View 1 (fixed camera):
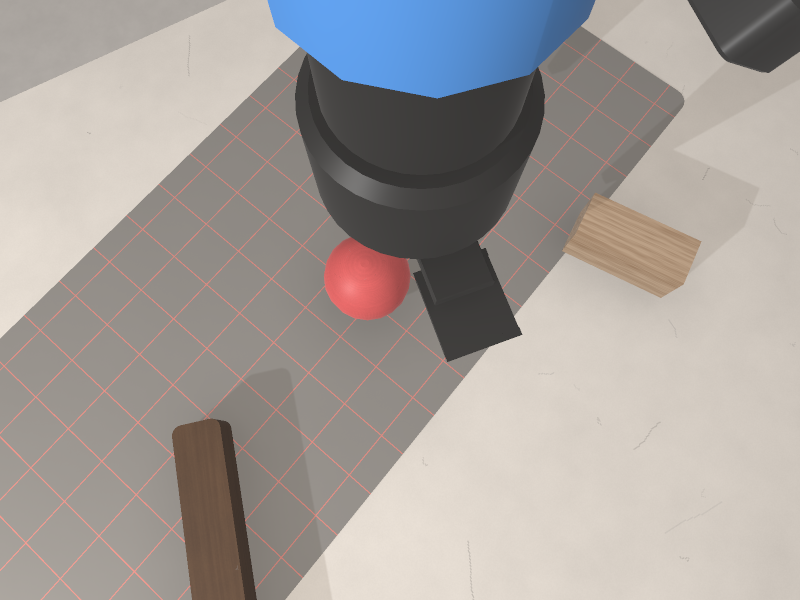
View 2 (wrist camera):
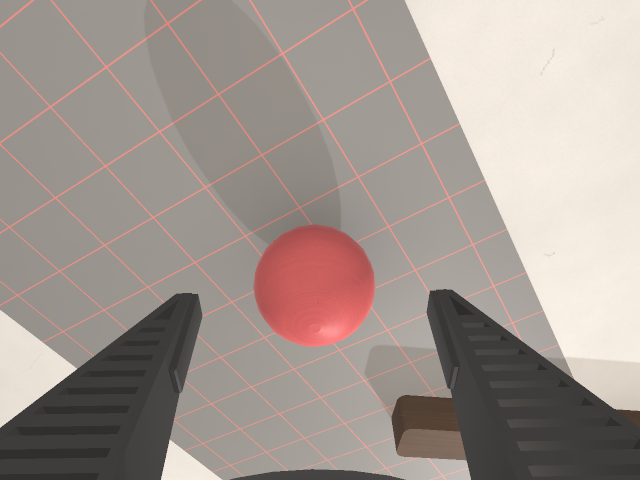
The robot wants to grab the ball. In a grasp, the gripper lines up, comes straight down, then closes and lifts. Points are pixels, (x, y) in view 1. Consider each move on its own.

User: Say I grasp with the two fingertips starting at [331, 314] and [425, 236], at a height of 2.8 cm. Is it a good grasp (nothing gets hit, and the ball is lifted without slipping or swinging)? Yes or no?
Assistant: Yes

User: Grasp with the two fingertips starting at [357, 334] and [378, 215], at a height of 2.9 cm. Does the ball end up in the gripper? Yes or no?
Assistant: Yes

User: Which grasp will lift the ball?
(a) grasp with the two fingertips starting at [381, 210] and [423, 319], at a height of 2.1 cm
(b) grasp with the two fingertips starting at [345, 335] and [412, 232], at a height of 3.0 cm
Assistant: (b)

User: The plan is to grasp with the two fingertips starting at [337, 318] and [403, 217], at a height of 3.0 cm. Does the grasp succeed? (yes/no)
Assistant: yes

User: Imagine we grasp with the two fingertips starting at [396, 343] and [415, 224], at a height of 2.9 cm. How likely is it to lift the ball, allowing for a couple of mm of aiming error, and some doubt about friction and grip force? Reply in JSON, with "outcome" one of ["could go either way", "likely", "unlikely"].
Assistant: {"outcome": "unlikely"}

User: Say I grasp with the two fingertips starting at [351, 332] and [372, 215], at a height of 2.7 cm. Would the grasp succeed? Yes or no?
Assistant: Yes

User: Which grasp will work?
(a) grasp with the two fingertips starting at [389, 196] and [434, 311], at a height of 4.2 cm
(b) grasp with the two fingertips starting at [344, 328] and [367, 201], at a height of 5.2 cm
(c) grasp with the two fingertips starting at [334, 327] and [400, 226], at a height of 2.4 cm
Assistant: (c)
